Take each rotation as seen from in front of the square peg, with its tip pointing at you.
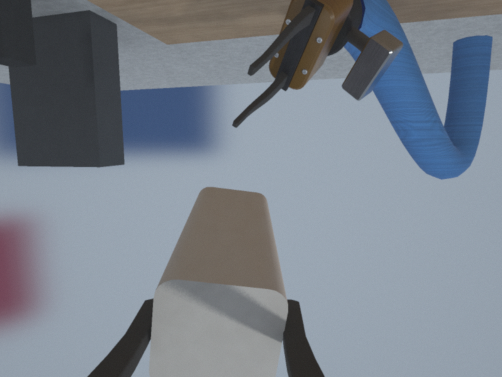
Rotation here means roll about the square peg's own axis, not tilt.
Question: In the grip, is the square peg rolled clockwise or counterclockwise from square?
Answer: counterclockwise
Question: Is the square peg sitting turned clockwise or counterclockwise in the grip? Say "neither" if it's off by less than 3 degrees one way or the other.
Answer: counterclockwise
